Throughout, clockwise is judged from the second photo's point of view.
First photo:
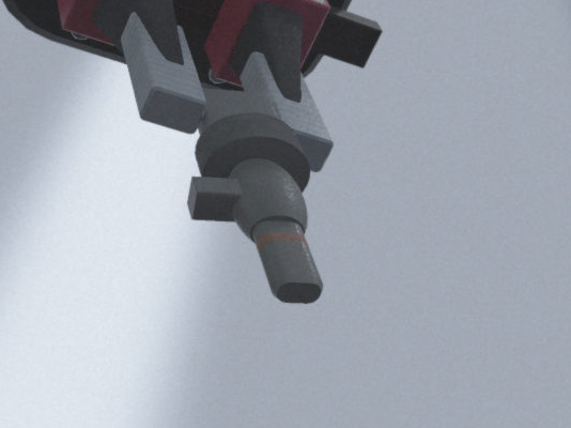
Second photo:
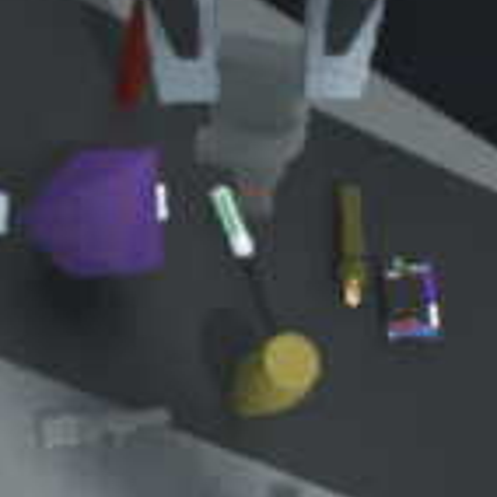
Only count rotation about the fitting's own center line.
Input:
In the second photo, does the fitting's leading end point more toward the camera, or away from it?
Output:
Away
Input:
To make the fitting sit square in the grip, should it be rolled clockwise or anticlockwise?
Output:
Anticlockwise
